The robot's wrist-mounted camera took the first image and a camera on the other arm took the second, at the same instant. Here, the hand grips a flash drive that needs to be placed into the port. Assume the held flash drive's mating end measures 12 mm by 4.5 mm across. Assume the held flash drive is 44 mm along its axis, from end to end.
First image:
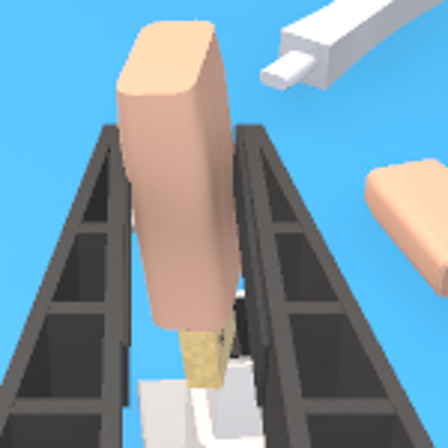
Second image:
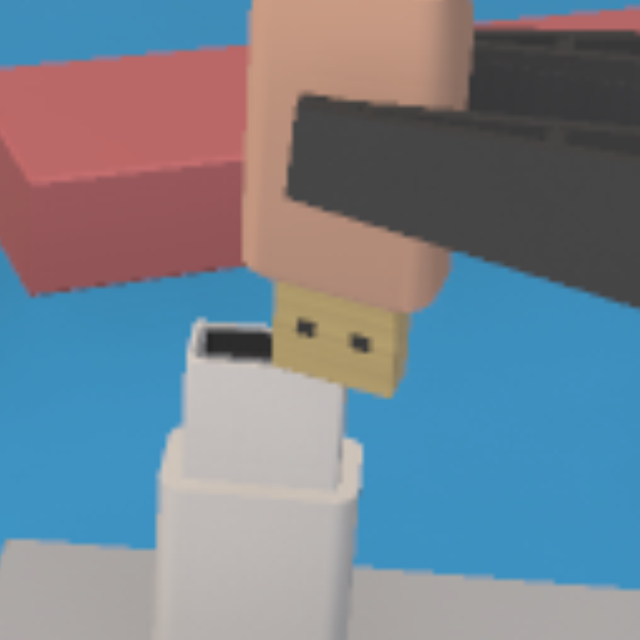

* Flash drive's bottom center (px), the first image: (212, 357)
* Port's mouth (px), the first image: (239, 327)
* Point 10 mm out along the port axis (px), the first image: (242, 267)
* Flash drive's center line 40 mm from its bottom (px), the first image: (171, 89)
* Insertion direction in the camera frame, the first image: [0.00, 0.84, 0.54]
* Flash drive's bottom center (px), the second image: (338, 369)
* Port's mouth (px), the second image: (270, 347)
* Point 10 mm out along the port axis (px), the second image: (276, 254)
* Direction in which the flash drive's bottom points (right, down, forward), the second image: [-0.08, 0.85, 0.52]
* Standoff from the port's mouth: 0.8 mm
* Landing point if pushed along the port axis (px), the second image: (337, 377)
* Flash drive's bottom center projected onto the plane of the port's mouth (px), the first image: (212, 362)
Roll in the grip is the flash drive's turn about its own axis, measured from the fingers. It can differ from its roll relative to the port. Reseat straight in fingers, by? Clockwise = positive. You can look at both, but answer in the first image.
-13°
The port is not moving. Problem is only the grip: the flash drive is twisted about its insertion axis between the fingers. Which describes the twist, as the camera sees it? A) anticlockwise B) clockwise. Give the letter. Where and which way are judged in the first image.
B
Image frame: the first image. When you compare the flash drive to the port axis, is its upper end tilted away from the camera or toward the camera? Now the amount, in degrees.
Toward, 1°
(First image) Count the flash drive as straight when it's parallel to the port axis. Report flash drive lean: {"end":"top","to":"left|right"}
{"end":"top","to":"left"}
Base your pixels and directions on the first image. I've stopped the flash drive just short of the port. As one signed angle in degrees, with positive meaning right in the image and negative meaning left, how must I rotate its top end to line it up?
9°
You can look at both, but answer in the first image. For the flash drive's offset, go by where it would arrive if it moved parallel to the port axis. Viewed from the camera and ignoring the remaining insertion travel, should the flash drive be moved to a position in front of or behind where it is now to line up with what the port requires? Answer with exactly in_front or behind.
behind
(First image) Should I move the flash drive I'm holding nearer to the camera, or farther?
I should move it farther.
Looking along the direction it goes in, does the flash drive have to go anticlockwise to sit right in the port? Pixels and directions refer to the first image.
Yes
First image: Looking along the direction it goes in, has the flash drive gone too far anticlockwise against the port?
No
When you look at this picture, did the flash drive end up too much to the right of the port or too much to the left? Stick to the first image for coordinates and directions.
left
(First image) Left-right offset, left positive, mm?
3.3 mm
